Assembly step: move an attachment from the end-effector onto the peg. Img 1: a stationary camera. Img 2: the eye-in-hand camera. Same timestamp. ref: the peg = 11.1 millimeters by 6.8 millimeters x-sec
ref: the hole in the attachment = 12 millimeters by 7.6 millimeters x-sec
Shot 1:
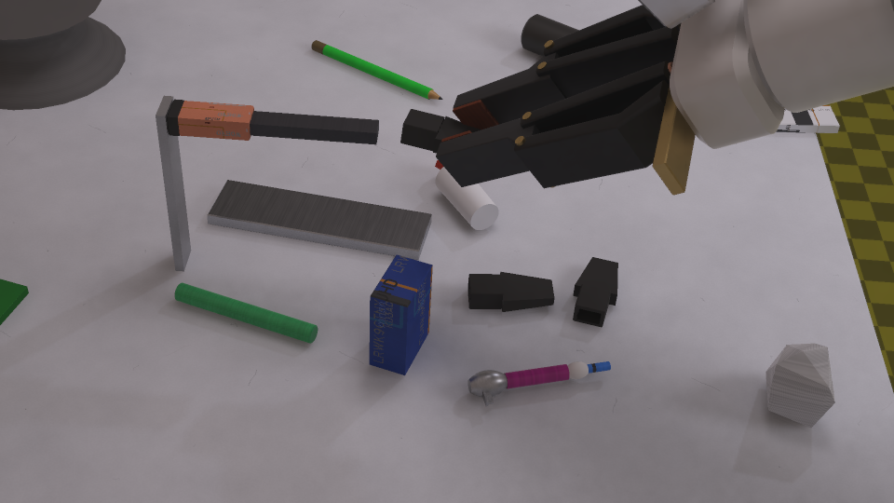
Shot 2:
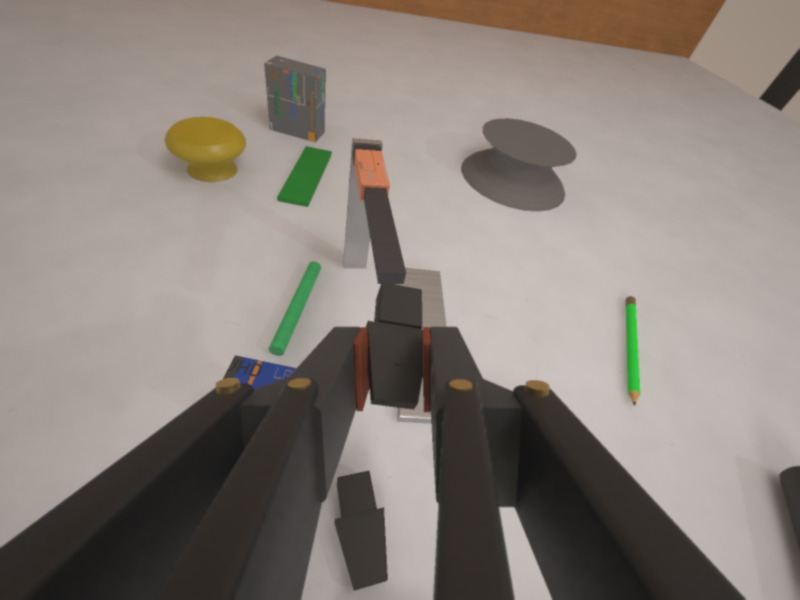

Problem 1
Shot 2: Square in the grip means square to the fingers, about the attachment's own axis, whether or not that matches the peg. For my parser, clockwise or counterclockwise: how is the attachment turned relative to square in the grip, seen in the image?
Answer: clockwise
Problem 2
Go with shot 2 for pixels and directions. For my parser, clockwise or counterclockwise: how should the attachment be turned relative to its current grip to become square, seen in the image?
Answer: counterclockwise
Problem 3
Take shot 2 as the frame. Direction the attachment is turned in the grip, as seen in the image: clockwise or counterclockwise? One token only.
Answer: clockwise
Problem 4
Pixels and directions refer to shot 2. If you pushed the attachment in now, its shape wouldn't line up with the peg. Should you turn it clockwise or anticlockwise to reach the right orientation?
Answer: Turn it anticlockwise.
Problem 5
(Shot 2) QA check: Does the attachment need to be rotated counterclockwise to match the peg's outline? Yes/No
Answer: Yes
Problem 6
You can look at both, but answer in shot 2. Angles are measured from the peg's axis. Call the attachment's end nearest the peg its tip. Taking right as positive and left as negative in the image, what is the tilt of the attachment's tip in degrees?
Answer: 11°
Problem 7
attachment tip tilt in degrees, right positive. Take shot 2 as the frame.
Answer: 11
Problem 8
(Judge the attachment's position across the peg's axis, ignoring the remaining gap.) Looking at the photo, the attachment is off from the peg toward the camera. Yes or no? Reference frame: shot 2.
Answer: Yes
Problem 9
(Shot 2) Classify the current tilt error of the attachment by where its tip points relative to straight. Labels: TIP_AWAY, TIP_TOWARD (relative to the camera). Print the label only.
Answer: TIP_TOWARD
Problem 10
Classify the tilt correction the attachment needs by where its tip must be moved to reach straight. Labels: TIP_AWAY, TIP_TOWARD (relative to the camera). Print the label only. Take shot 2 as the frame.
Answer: TIP_AWAY
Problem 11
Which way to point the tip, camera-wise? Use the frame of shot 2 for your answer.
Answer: Away from the camera.
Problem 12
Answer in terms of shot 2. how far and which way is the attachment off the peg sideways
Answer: 1.3 mm right
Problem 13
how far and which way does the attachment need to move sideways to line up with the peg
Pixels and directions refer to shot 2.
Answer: 1.3 mm left
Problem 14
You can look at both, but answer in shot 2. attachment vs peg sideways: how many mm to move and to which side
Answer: 1.3 mm, left
